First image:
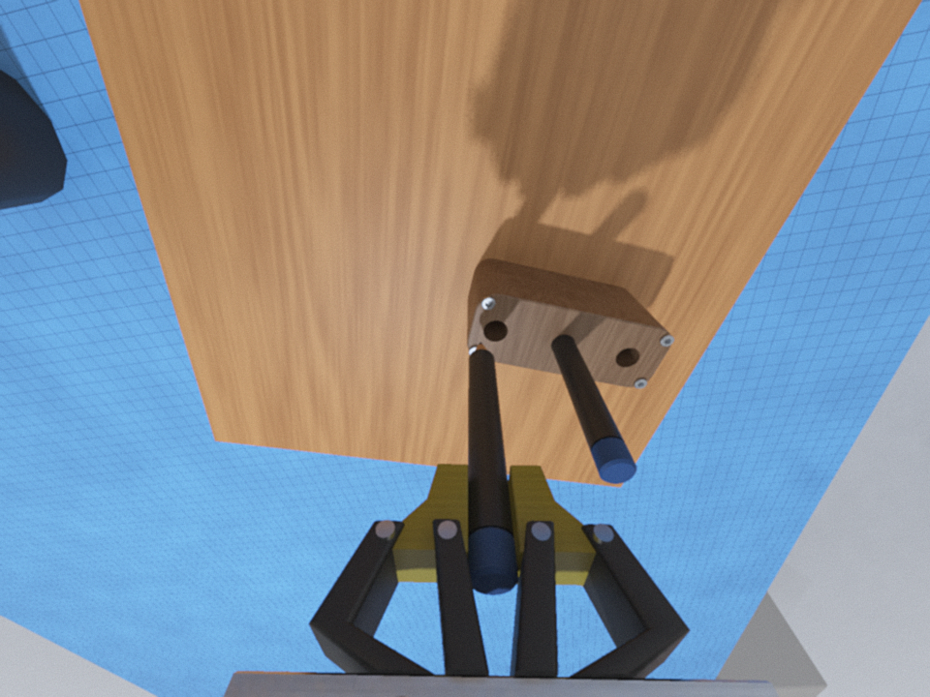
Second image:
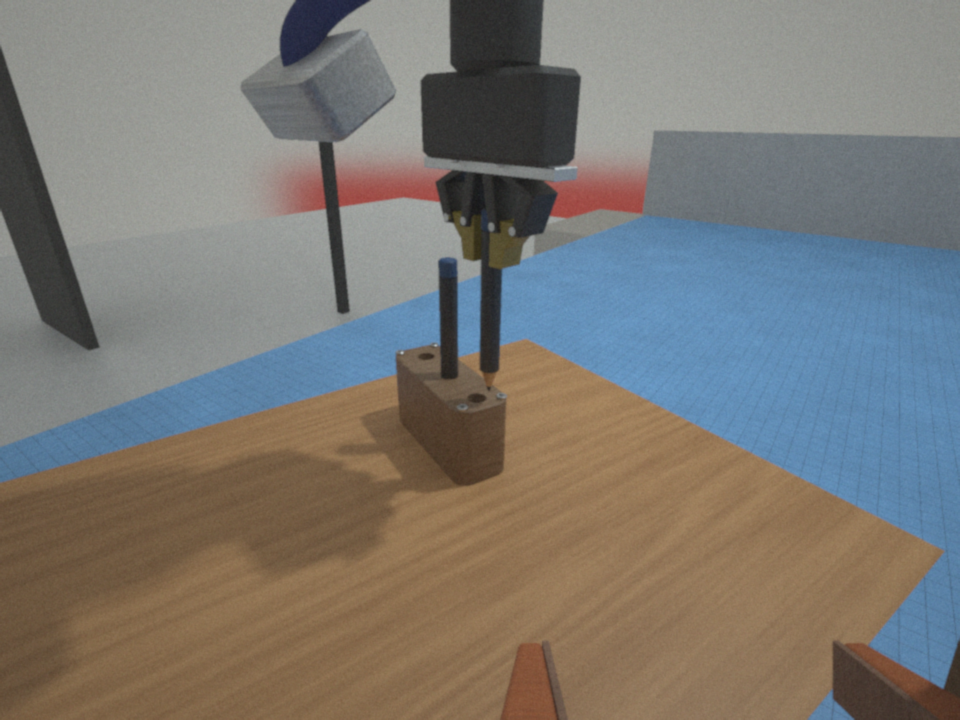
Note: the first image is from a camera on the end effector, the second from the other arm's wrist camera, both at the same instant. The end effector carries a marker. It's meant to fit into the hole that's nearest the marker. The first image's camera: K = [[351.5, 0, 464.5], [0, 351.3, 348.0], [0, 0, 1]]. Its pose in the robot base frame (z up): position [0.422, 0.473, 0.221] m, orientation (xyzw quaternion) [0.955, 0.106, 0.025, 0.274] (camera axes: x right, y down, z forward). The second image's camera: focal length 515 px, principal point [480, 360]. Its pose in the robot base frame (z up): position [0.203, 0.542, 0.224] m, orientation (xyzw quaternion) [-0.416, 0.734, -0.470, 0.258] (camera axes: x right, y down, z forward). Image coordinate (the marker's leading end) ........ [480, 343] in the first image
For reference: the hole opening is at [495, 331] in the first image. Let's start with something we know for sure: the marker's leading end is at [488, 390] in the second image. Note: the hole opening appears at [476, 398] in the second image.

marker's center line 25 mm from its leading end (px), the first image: [482, 371]
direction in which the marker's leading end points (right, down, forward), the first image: [0.01, -0.53, 0.85]
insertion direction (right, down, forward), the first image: [0.01, -0.53, 0.85]
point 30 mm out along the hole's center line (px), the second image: [477, 356]
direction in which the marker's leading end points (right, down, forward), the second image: [-0.01, 0.91, 0.42]
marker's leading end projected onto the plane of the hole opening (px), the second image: [488, 401]
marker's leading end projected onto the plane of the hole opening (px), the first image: [480, 335]

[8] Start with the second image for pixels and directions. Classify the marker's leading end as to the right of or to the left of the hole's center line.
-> right

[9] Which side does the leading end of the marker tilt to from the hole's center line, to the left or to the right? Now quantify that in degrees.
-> 0°

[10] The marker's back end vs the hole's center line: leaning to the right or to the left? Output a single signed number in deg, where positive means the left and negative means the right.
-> 0

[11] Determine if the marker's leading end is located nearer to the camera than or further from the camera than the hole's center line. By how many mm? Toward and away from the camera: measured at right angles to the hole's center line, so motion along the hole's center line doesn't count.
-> 3.7 mm nearer

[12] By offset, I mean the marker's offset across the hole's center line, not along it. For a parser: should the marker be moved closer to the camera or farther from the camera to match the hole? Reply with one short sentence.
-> It should be moved farther from the camera.
